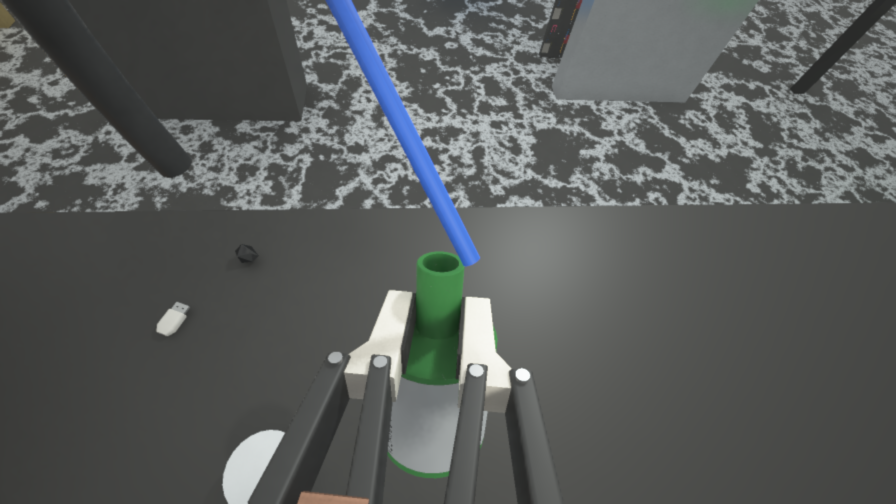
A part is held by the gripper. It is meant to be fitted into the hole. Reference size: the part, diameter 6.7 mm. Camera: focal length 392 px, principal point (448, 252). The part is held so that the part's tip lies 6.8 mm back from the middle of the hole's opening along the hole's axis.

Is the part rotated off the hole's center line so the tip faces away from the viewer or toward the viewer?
Toward
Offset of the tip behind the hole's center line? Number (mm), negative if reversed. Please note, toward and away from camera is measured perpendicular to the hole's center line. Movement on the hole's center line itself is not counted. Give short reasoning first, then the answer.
Tip at (471, 261), hole at (440, 262)
Gap along the axis ≈ 6.8 mm
Pushed straight in, it lands at (470, 277)
Its miss has a component of 12.3 px toward the viewer
Scale that way ≈ 1.36 px/mm
Offset = 12.3 / 1.36 = 9.0 mm
So: -9.0
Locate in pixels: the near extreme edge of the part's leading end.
(471, 265)
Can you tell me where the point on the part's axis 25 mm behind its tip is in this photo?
(440, 200)
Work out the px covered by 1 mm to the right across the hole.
2.6
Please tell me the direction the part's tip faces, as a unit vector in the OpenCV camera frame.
[0.44, 0.84, 0.30]
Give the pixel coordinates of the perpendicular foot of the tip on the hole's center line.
(441, 247)
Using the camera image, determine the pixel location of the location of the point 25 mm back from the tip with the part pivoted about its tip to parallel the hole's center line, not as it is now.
(477, 196)
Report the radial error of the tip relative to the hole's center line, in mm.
14.6
